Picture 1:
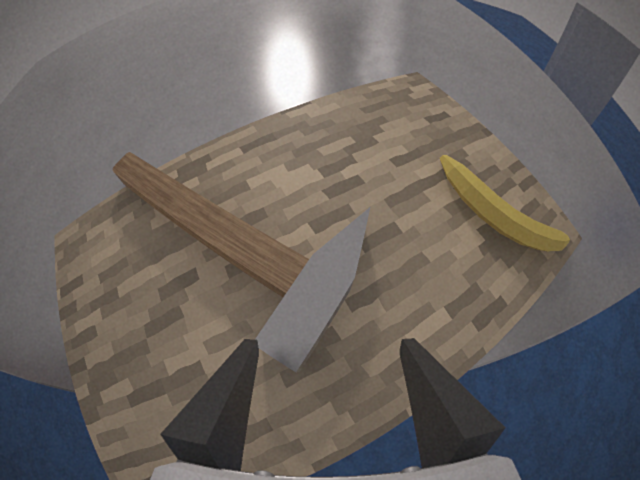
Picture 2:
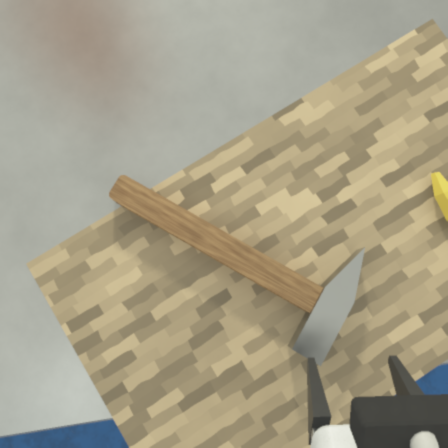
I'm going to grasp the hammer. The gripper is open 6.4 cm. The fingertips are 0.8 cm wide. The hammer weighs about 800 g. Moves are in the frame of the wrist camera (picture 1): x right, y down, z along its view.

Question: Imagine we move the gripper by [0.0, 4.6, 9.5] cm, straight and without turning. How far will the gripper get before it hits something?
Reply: About 3.9 cm
